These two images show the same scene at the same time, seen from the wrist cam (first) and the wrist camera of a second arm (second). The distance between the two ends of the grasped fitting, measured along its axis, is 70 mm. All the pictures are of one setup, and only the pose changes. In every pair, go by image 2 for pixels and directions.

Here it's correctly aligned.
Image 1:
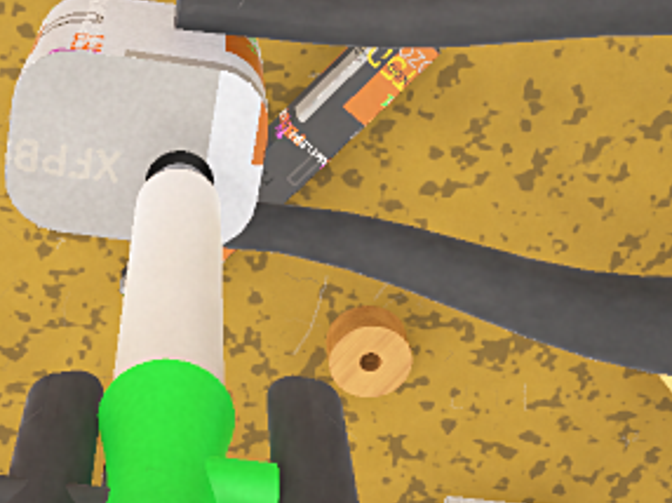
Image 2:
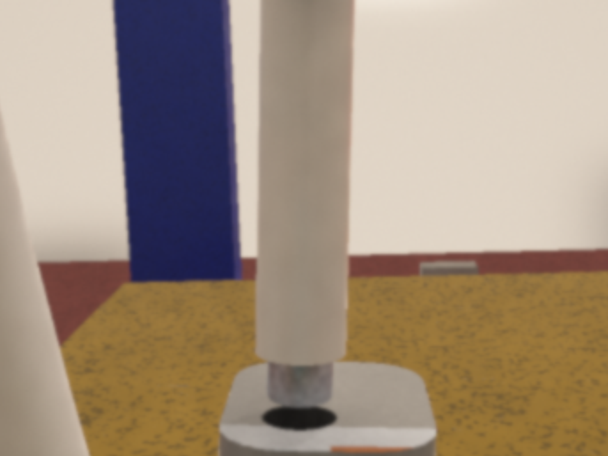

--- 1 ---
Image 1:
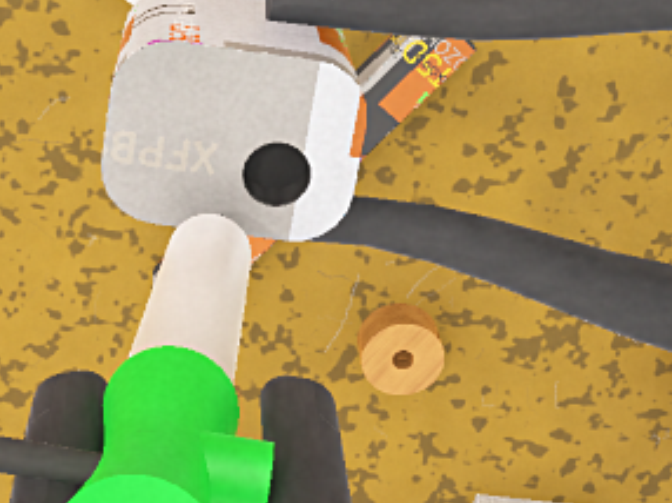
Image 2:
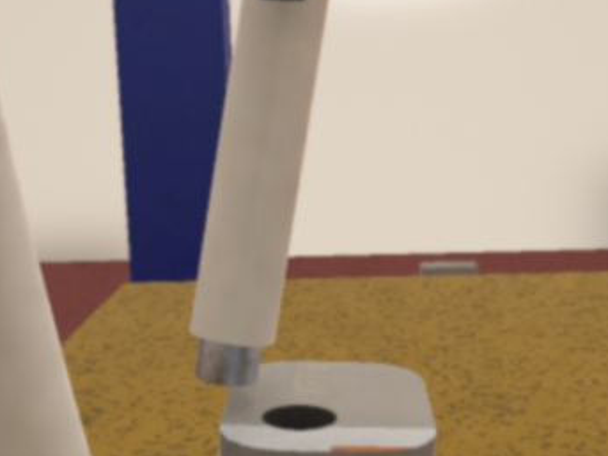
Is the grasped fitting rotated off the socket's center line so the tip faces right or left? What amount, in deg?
8° left
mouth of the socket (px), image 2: (299, 417)
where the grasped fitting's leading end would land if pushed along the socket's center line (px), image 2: (225, 396)
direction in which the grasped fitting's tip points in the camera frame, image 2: [-0.16, 0.98, 0.06]

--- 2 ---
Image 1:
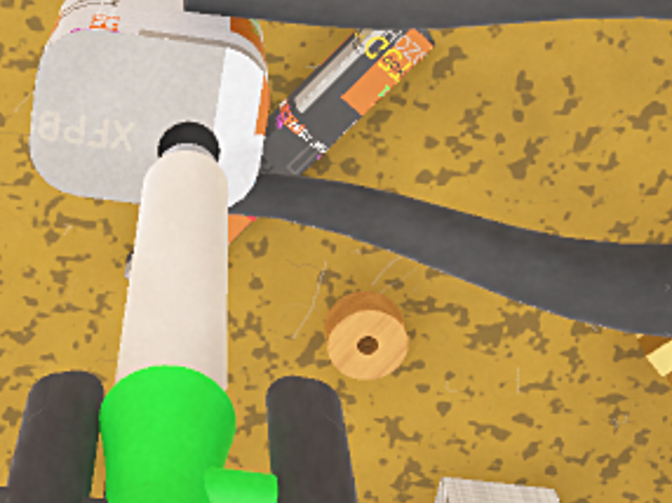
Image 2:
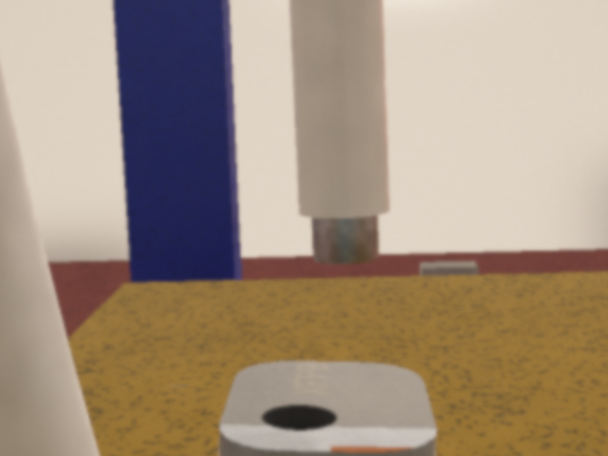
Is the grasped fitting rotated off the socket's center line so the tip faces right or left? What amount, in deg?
4° right
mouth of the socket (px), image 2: (299, 417)
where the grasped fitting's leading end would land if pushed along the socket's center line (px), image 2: (342, 416)
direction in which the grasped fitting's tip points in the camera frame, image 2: [0.04, 0.99, 0.15]

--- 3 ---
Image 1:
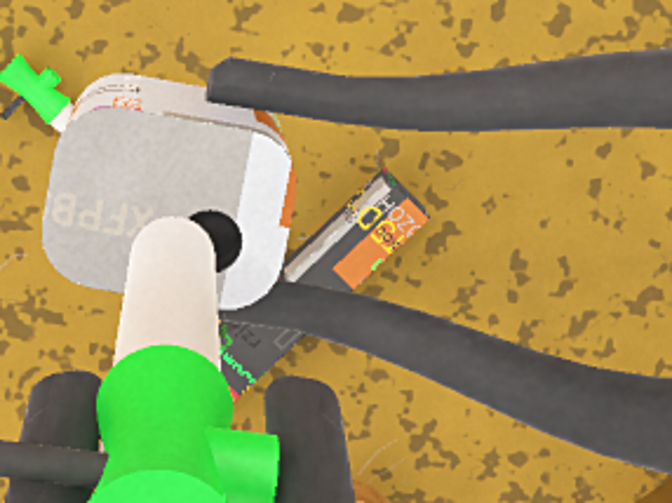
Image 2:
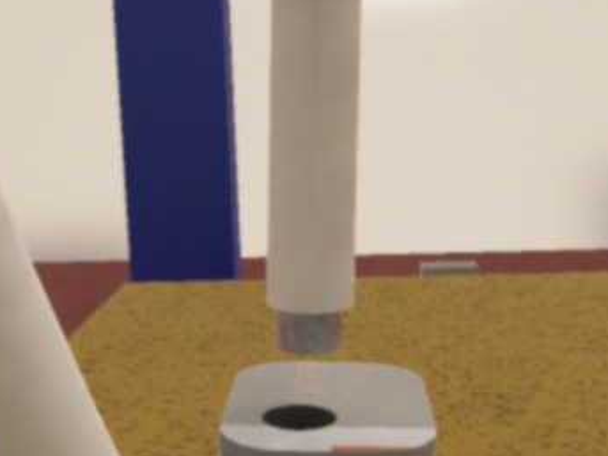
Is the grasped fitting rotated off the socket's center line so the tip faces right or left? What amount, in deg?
0°
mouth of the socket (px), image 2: (299, 417)
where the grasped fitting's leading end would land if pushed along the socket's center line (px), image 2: (307, 403)
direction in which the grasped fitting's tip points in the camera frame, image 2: [-0.03, 0.99, 0.16]
